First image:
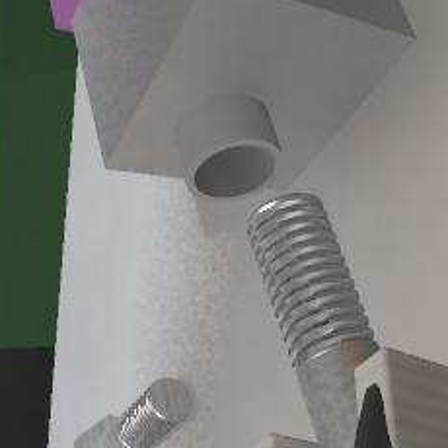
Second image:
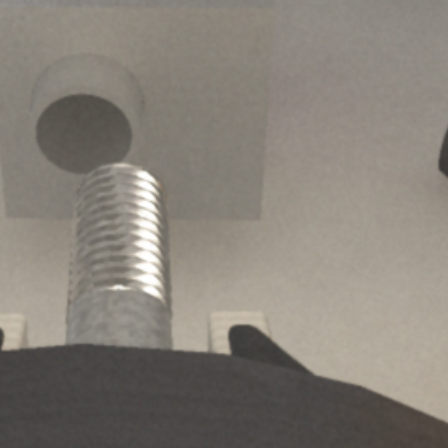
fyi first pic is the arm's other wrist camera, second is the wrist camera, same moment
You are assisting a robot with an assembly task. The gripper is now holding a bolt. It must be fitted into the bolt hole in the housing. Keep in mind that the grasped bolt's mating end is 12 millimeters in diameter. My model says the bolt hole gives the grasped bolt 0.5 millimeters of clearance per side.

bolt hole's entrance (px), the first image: (235, 172)
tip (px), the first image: (284, 216)
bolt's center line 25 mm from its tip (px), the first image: (341, 372)
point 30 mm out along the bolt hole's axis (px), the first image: (289, 349)
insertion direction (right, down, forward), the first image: [-0.28, -0.89, 0.36]
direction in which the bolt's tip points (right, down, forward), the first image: [-0.30, -0.88, 0.37]
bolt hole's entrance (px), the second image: (83, 135)
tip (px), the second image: (121, 198)
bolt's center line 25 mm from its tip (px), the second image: (119, 336)
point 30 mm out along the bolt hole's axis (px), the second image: (66, 281)
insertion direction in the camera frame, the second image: [0.02, -0.58, 0.81]
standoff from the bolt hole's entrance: 1.15 cm
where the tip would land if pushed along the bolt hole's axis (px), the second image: (124, 147)
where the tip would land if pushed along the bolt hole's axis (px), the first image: (263, 152)
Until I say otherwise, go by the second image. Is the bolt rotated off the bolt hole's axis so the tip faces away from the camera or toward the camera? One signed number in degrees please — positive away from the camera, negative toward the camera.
-1
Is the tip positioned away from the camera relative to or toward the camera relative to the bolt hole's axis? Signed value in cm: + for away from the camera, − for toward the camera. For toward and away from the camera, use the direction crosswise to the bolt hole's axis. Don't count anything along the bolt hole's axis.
0.14
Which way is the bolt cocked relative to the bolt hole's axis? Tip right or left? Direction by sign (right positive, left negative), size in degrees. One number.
-2
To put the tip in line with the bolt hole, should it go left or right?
left
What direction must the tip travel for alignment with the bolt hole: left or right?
left
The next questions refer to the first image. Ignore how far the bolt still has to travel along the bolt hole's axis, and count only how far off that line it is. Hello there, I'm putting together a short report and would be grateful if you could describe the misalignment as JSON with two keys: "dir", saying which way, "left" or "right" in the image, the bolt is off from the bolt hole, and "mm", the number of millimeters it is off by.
{"dir": "right", "mm": 5.0}
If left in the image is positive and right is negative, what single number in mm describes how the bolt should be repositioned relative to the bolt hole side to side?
+5.0 mm
